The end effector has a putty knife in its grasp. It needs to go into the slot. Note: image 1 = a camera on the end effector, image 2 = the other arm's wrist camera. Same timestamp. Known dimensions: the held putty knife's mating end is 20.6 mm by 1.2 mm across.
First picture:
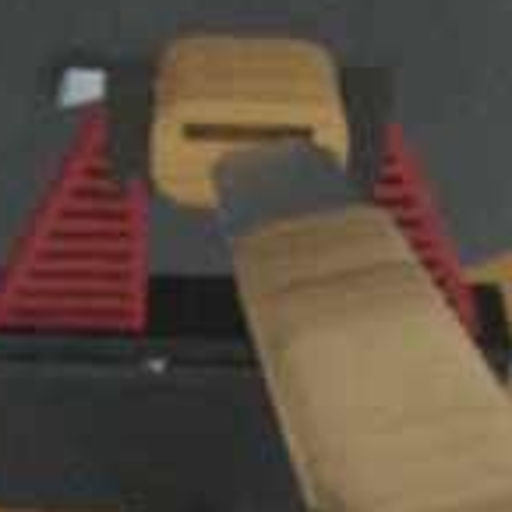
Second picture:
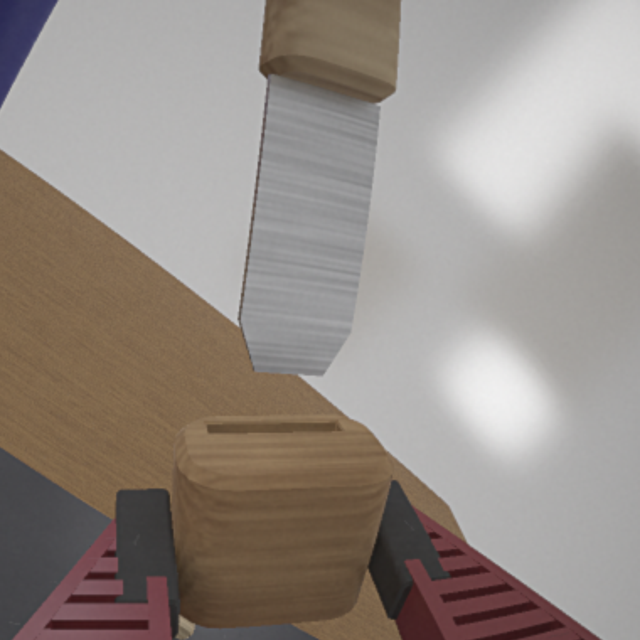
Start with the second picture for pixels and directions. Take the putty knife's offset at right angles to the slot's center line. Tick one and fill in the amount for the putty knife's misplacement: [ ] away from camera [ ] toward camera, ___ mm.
Away from camera, 2.9 mm
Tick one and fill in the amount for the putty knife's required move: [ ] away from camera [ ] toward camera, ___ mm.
Toward camera, 2.9 mm
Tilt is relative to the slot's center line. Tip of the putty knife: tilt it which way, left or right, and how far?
3° to the right
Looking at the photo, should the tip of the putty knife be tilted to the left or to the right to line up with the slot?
To the right.
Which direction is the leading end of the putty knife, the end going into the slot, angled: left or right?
left
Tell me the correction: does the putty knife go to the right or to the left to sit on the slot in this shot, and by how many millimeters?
To the left, 1.3 millimeters
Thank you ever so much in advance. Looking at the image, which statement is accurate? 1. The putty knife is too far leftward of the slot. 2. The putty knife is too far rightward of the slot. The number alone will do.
2
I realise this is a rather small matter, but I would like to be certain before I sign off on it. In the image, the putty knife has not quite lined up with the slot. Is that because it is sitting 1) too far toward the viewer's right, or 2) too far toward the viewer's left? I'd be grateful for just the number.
1
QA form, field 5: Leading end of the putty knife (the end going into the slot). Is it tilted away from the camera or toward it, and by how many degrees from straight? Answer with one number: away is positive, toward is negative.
-11°
